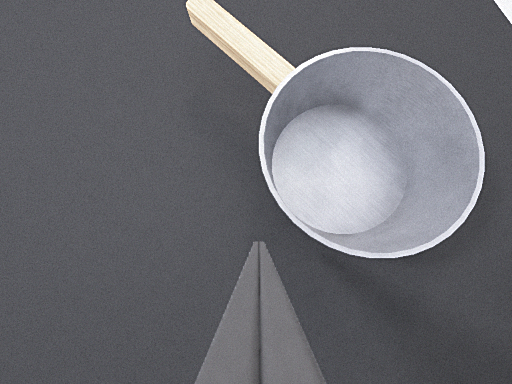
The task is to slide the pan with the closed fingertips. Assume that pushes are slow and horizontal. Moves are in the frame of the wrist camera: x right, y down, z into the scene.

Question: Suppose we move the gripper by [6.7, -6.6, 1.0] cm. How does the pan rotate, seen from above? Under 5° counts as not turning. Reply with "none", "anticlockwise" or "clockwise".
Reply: none

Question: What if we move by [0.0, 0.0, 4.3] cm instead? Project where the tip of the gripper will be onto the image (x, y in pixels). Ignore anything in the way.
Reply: [258, 232]

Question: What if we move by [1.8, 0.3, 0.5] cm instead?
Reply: [283, 246]
